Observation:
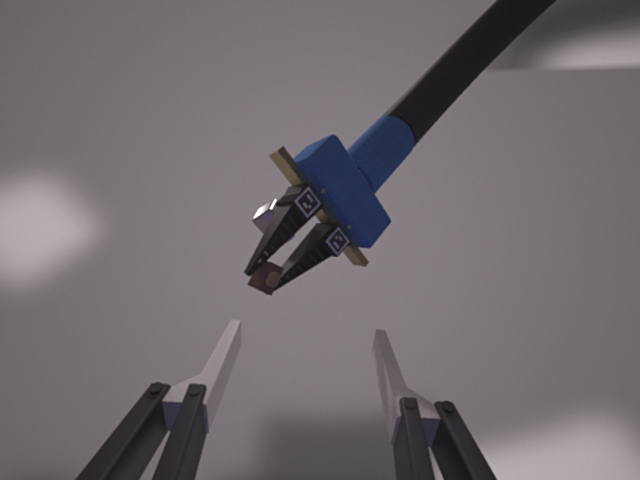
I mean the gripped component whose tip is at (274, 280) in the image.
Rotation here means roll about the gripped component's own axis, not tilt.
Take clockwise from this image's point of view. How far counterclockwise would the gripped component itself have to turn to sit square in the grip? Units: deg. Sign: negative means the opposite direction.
-19
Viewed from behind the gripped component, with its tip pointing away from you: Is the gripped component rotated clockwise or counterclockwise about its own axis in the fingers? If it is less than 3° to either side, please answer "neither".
Clockwise
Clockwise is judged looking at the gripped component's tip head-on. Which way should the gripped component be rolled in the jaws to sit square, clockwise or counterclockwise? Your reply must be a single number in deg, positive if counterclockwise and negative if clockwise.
-19
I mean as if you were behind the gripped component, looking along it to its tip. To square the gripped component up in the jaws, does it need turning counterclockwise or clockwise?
Counterclockwise
